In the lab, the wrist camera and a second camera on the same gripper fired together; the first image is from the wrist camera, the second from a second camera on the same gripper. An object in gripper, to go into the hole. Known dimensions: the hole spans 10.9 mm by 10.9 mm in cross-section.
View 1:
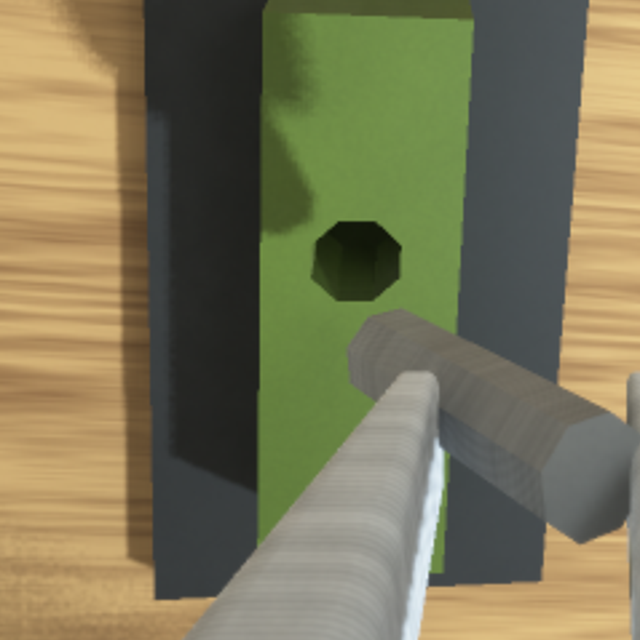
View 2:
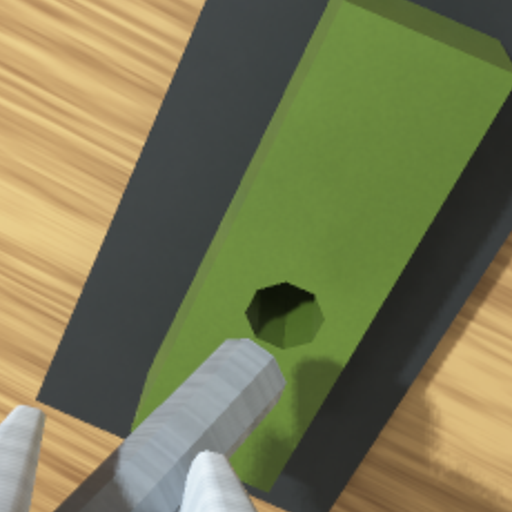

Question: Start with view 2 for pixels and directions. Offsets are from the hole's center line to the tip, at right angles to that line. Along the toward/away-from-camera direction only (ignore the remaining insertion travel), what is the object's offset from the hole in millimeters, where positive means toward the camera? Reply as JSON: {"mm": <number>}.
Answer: {"mm": 3.2}

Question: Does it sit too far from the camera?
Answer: No.

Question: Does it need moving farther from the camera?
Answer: Yes.

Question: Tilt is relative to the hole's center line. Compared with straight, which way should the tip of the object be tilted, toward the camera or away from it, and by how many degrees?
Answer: Away from the camera, 8°

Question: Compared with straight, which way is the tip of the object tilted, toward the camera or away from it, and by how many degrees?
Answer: Toward the camera, 8°

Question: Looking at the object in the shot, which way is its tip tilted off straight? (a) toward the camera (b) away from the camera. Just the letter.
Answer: a

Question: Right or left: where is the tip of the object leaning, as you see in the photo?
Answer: right

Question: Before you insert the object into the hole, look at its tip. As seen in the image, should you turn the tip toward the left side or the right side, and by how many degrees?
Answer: The left side, 27 degrees

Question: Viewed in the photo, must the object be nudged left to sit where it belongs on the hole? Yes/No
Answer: No

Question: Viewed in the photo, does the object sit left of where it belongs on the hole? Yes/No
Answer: Yes
